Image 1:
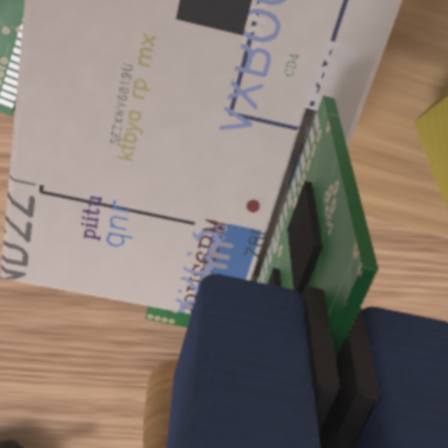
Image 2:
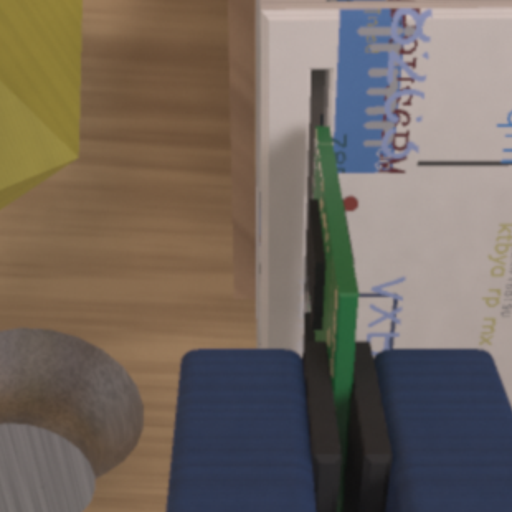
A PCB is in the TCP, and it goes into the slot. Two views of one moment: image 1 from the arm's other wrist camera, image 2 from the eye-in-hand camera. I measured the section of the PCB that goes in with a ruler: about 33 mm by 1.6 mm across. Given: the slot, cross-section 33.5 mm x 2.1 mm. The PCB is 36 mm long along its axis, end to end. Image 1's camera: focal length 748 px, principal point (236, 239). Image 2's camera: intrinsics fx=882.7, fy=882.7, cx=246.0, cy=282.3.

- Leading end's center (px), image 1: (291, 200)
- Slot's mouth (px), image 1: (280, 211)
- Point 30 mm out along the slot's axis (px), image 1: (293, 346)
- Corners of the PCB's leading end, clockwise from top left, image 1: (322, 94), (334, 97), (265, 288), (255, 286)
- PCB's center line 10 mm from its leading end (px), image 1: (296, 242)
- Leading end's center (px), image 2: (316, 255)
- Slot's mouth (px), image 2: (315, 203)
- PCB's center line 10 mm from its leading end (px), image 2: (321, 298)
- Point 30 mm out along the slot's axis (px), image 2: (335, 351)
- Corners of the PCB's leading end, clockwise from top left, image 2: (315, 125), (329, 126), (317, 365), (305, 365)
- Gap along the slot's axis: 4.5 mm
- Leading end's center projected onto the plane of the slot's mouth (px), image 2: (314, 236)
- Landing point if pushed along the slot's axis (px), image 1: (289, 184)

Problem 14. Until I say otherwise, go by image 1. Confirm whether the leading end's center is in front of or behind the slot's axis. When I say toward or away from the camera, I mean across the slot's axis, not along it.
In front

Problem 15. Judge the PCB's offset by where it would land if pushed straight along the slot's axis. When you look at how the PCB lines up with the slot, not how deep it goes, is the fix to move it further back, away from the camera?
Yes

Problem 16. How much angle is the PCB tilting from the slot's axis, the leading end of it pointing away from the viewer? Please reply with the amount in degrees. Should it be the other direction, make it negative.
-2
